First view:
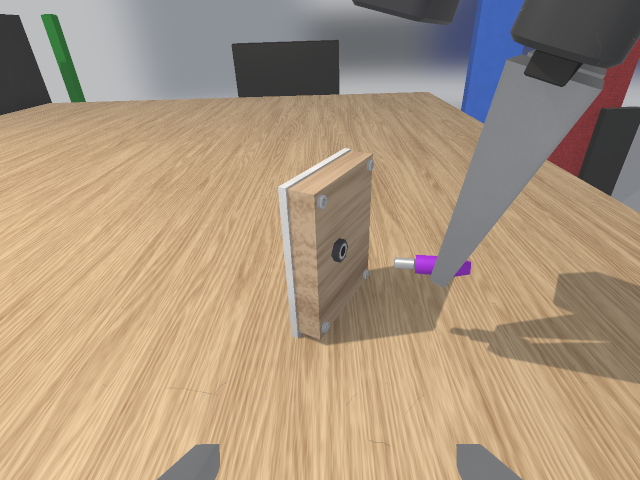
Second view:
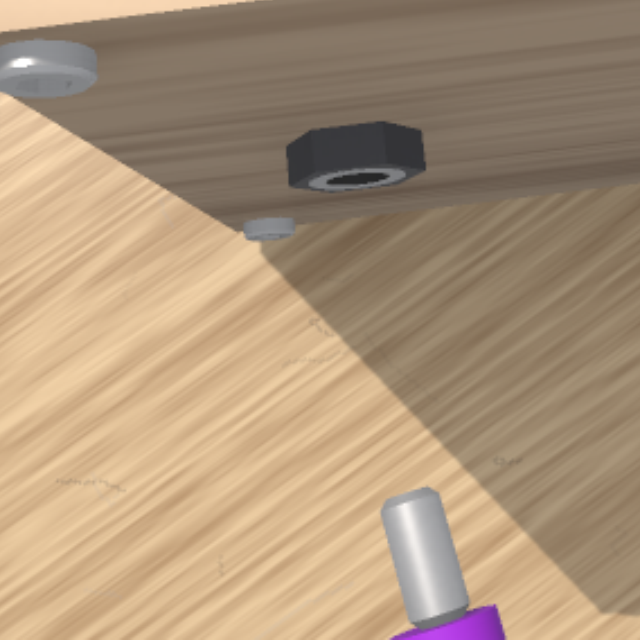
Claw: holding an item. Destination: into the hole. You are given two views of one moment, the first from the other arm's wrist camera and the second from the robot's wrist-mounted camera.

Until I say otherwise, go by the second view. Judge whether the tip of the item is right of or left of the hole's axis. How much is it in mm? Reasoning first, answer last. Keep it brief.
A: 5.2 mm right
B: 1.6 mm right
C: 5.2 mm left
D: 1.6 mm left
Leading end at [407, 492], hole at [357, 179]
Gap along the axis ≈ 28.8 mm
Pushed straight in, it lands at [374, 176]
Its miss has a component of 16.8 px right
Scale that way ≈ 10.53 px/mm
Offset = 16.8 / 10.53 = 1.6 mm
Answer: B
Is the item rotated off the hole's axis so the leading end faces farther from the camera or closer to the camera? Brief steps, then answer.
If it were straight, the item would be seen about 95° from end-on
It's seen about 88° from end-on
Its rear end leans 95 - 88 = 7° closer to the camera, so its leading end points farther from the camera
Answer: Farther
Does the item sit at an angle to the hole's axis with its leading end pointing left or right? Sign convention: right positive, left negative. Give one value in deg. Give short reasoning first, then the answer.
Leading end at [407, 492]
10 mm back along its center line: [439, 610]
If it were straight, that would be at [419, 613]
The difference has a component of 19.6 px right
At about 11.59 px/mm, that's 19.6 / 11.59 = 1.7 mm
Its rear end leans asin(1.7 / 10) = 10° that way, so its leading end points left
Answer: -10
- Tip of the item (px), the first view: [394, 262]
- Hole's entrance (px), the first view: [343, 251]
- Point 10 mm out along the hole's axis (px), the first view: [359, 255]
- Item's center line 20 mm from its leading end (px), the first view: [434, 265]
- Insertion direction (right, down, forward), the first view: [-0.87, -0.22, 0.44]
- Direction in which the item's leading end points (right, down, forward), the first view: [-0.94, -0.05, 0.34]
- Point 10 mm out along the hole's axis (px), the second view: [368, 283]
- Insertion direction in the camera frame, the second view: [-0.12, -0.96, 0.24]
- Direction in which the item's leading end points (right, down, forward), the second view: [-0.29, -0.90, 0.34]
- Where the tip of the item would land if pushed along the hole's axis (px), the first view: [344, 249]
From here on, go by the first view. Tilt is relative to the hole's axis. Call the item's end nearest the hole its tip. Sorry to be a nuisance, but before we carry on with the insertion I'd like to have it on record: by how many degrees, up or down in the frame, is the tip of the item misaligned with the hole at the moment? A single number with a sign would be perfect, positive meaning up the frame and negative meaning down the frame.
-10°
